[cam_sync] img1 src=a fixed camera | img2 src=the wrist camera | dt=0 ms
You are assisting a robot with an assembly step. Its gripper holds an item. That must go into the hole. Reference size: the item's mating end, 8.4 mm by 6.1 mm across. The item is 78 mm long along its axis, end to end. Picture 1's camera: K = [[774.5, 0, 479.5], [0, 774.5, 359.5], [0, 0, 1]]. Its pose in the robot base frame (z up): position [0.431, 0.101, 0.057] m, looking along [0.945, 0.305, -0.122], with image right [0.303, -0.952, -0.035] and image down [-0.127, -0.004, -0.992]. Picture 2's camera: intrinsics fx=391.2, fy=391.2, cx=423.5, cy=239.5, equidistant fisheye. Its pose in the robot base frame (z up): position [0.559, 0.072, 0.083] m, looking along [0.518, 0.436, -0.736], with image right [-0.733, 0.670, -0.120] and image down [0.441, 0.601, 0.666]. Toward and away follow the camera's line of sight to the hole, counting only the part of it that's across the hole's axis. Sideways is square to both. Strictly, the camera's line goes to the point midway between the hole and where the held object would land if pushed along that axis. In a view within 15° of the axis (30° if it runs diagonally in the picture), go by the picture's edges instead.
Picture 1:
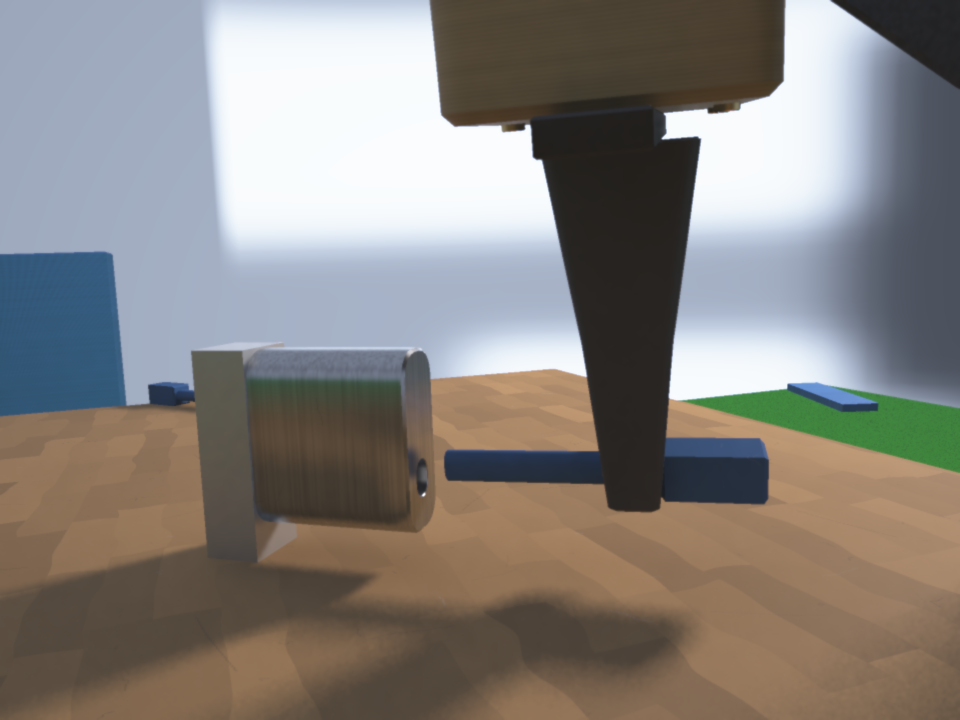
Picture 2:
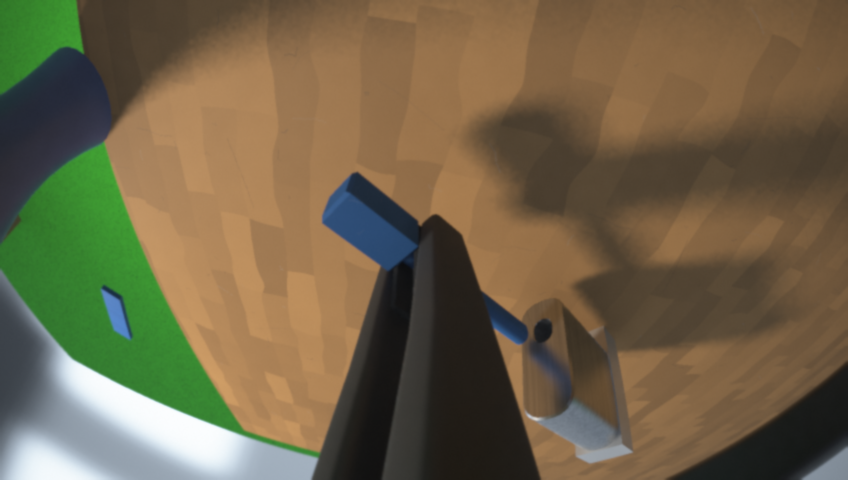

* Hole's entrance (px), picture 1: [422, 477]
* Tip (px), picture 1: [447, 465]
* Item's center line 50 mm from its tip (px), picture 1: [643, 468]
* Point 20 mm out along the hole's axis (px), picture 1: [497, 481]
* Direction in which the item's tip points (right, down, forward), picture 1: [-0.97, 0.02, 0.25]
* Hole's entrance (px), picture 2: [542, 330]
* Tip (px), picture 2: [521, 334]
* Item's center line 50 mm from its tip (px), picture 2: [417, 255]
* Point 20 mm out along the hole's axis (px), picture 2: [512, 301]
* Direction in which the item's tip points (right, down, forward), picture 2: [0.71, 0.57, 0.42]
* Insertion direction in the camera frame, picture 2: [0.67, 0.60, 0.44]
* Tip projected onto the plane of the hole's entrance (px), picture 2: [527, 340]
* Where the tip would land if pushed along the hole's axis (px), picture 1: [430, 464]
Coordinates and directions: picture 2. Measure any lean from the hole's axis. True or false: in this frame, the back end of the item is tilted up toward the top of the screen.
False
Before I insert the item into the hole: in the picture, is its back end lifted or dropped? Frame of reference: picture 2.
Dropped
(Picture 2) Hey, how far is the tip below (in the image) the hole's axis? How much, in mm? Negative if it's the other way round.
6
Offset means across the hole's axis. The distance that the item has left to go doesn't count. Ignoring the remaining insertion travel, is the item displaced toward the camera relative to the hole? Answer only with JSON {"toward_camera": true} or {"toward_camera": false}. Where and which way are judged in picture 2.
{"toward_camera": false}
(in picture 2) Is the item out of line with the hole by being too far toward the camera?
No
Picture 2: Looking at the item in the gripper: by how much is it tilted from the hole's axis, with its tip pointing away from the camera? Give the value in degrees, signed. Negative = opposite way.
-1.2
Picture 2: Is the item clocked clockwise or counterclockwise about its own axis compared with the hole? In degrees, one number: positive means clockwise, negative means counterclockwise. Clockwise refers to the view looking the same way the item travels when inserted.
-9.3
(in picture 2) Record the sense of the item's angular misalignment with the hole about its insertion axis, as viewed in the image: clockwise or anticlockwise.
anticlockwise
